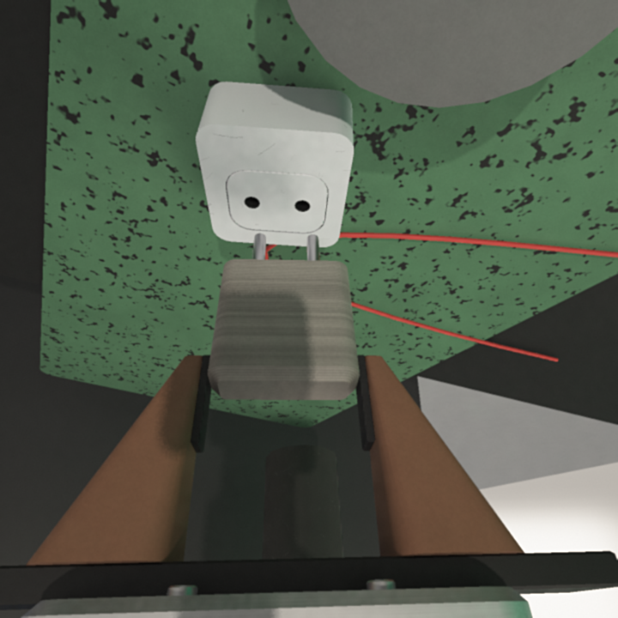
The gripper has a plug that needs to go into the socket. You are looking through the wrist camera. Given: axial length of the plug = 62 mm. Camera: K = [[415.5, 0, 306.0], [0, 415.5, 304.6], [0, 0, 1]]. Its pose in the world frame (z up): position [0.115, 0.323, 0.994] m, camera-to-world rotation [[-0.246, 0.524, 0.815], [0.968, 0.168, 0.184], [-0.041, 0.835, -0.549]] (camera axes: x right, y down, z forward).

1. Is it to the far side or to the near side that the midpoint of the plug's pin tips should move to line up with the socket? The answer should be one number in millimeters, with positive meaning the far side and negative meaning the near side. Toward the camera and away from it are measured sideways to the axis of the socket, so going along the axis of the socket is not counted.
-1.8
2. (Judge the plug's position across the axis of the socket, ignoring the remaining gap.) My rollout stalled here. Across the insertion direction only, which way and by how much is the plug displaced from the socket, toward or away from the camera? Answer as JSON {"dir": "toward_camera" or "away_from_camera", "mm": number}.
{"dir": "away_from_camera", "mm": 1.8}
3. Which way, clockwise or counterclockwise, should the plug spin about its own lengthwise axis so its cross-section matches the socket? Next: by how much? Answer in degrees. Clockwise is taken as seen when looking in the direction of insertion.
clockwise, 1 degree
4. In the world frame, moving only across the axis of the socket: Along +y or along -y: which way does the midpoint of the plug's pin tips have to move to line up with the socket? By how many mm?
-y, 4.8 mm
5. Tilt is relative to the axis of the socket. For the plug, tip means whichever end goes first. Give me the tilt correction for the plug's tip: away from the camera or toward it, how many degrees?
Toward the camera, 6°
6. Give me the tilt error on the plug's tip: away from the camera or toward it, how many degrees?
Away from the camera, 6°
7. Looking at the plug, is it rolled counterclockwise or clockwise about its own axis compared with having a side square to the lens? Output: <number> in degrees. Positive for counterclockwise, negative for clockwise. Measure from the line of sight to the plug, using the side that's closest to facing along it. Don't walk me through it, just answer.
0
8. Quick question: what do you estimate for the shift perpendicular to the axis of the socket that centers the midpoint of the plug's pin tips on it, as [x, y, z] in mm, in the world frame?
[-1.2, -4.8, 0.0]
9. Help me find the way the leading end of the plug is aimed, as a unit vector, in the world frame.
[0.12, -0.03, -0.99]
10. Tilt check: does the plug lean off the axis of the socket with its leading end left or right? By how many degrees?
left, 3 degrees
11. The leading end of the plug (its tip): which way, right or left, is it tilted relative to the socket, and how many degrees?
Left, 3°
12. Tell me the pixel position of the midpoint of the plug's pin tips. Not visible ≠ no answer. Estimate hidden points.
(286, 237)
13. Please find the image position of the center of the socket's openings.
(277, 204)
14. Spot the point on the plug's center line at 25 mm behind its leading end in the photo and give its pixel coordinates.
(285, 288)
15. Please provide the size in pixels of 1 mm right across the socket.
2.7
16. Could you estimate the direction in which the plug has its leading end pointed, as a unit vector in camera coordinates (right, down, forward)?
[-0.02, -0.77, 0.63]
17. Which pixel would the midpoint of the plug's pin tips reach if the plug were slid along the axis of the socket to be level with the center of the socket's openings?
(289, 209)
